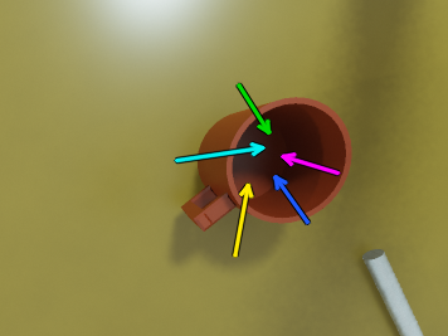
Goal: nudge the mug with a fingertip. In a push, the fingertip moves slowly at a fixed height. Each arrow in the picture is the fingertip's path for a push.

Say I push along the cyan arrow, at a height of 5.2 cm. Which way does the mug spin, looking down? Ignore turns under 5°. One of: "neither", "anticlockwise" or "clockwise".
clockwise

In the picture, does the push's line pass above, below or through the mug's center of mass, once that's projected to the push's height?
Above it

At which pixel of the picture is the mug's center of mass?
(252, 165)

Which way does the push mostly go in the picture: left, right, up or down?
right
